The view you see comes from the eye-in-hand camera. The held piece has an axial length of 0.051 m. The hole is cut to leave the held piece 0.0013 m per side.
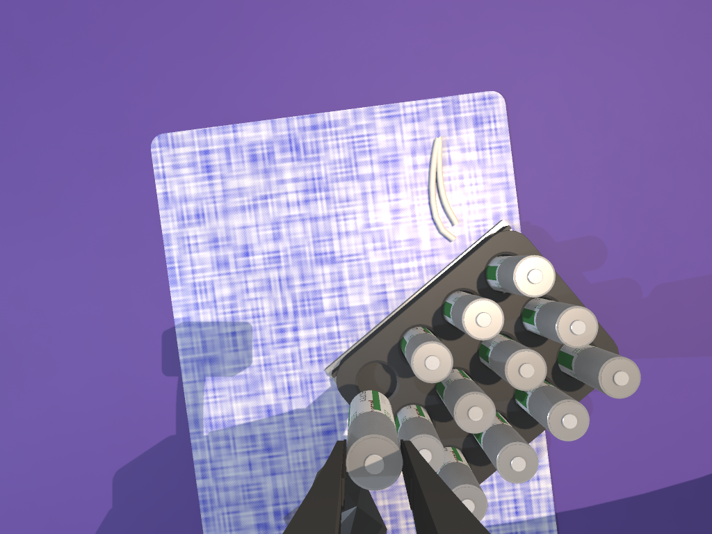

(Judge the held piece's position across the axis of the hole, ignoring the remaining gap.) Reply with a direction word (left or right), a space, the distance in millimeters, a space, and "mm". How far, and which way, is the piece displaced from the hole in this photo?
left 7 mm
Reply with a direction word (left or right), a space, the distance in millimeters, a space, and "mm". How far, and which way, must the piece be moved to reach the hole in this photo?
right 7 mm
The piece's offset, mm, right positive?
-7 mm
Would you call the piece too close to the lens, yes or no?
No
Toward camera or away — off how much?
2 mm away from the camera.
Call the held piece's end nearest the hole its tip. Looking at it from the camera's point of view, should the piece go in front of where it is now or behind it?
front
